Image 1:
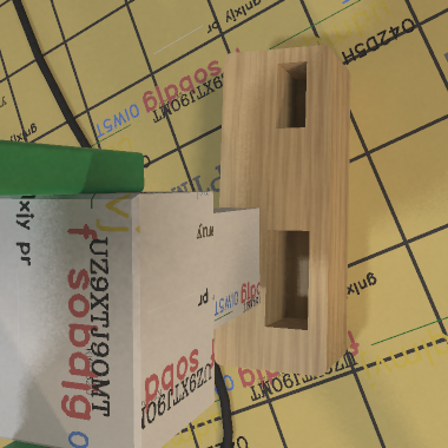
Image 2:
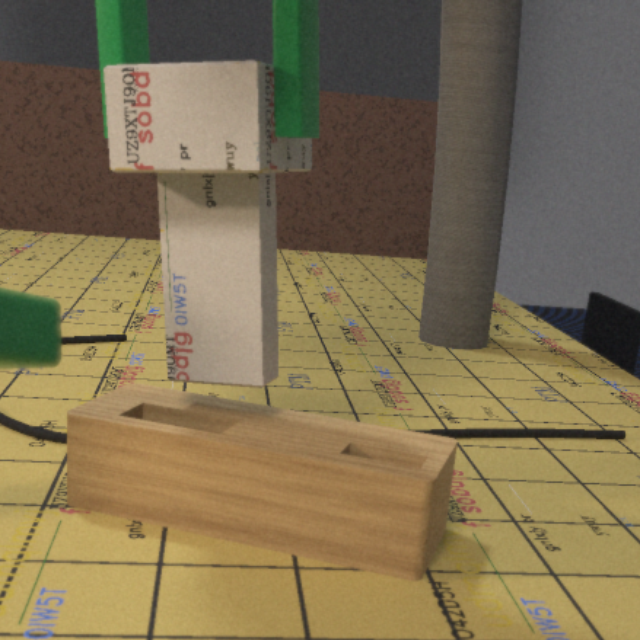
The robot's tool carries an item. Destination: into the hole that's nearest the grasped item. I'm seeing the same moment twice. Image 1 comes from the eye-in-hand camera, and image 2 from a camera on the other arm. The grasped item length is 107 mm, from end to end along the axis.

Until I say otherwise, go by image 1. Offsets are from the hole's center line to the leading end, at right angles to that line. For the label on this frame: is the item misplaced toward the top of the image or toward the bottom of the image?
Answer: Top
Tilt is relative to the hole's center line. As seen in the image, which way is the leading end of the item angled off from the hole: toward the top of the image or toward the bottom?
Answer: top
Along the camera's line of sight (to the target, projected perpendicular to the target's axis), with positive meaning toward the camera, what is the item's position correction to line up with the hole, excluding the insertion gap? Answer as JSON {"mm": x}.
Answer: {"mm": 13}
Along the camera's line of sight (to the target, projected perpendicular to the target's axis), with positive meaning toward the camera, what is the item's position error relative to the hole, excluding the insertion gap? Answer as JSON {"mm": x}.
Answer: {"mm": -13}
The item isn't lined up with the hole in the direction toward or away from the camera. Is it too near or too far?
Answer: Too far
